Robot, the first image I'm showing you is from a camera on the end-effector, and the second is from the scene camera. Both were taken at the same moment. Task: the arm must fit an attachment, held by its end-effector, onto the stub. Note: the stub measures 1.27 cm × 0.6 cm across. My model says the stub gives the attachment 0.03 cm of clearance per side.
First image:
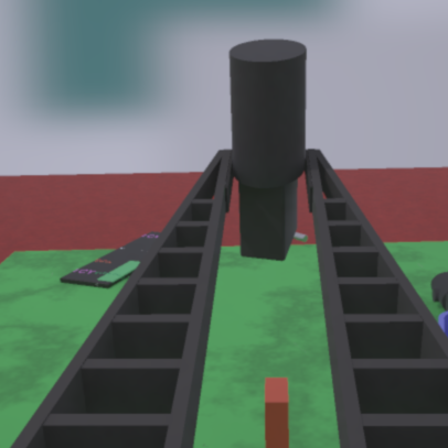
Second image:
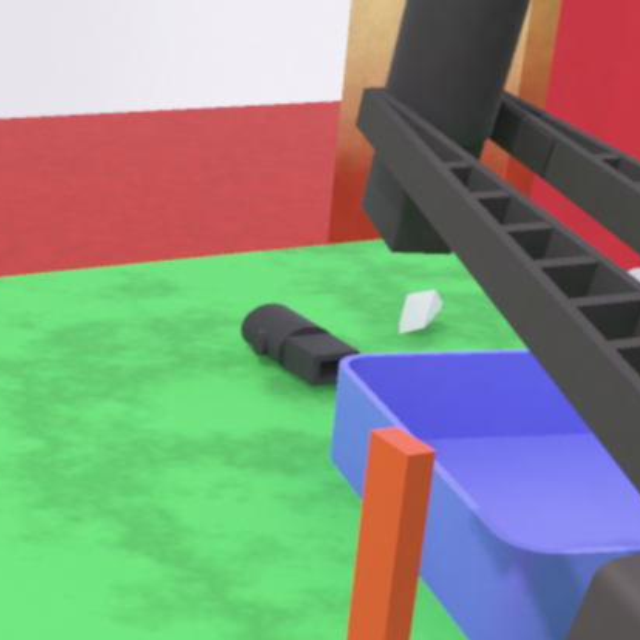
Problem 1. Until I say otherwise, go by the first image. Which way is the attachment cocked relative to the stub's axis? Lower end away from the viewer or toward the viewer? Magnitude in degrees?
away, 13°
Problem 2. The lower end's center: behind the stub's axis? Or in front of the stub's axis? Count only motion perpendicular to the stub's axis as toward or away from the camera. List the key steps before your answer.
The first image: lower end at (269, 241), stub at (276, 389)
The second image: lower end at (405, 230), stub at (402, 440)
Let g be the gap along the axis, d the offset away from the first image's camera, and s the offset to the right in the first image
s ≈ -1.2 mm
In the first image it looks 35.7 mm out along the axis: 0.88 g + 0.47 d = 35.7
In the second image it looks -4.2 mm across the axis (right is positive): -0.58 d + 0.81 s = -4.2
Solving: g = 37.6 mm, d = 5.6 mm
=> behind
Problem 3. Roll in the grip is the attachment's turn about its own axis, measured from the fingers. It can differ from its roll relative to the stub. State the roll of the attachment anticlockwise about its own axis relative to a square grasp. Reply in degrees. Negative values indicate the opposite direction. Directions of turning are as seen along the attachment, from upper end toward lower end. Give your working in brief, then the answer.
Across its lower end, its midline runs from (248, 239) to (291, 243)
Square in the fingers, that would run from (247, 241) to (292, 241)
So it's rolled about 12° clockwise
=> -12
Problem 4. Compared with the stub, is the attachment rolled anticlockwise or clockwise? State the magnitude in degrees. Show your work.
Across its lower end, its midline runs from (248, 239) to (291, 243)
Matched to the stub, that would run from (247, 241) to (292, 241)
So it's rolled about 12° clockwise
=> clockwise, 12°
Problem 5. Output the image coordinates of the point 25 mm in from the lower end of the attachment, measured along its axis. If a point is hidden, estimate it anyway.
(269, 152)
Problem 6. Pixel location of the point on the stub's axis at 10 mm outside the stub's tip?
(276, 352)
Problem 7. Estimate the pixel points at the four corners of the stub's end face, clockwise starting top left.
(265, 377), (287, 377), (288, 402), (264, 402)
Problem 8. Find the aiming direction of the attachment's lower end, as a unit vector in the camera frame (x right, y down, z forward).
[0.01, 0.94, 0.34]
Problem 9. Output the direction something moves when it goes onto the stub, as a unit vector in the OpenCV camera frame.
[0.01, 0.99, 0.12]
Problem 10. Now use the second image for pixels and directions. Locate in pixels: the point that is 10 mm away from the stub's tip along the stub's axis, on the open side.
(409, 389)
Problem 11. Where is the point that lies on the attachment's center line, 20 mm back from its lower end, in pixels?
(434, 120)
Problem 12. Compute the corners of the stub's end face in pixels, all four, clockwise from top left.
(370, 430), (397, 426), (436, 451), (408, 455)
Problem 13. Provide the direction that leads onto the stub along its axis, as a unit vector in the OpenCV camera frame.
[-0.03, 0.89, 0.45]
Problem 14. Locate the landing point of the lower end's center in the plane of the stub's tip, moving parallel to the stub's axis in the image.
(381, 431)
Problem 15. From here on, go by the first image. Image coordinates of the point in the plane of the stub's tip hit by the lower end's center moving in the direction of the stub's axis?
(271, 379)
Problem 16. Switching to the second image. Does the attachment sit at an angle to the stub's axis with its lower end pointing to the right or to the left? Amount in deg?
left, 8°
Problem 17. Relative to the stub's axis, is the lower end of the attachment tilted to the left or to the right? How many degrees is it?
left, 8°
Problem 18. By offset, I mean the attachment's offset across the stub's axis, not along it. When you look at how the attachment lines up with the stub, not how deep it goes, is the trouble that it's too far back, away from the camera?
Yes
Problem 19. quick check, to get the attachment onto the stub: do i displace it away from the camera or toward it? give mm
toward the camera, 3.7 mm
